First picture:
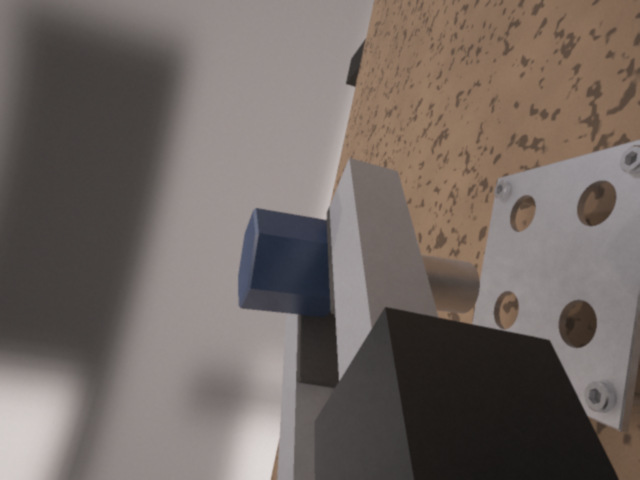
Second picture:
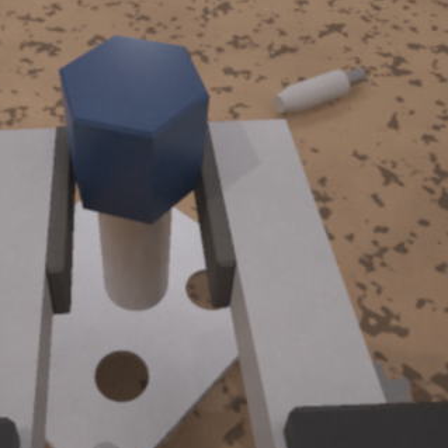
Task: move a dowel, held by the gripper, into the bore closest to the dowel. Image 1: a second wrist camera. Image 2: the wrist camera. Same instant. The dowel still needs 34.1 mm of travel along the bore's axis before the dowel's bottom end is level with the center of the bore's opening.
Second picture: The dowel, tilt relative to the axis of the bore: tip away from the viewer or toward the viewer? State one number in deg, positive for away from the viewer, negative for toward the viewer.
+5.8
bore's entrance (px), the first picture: (576, 323)
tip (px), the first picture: (463, 287)
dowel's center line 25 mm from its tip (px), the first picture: (363, 273)
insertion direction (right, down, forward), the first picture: [0.95, 0.22, 0.21]
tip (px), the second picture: (136, 281)
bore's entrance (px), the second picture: (121, 375)
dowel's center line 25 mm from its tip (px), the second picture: (134, 199)
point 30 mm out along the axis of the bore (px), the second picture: (117, 295)
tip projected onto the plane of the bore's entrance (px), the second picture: (138, 374)
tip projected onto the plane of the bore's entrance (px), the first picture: (586, 314)
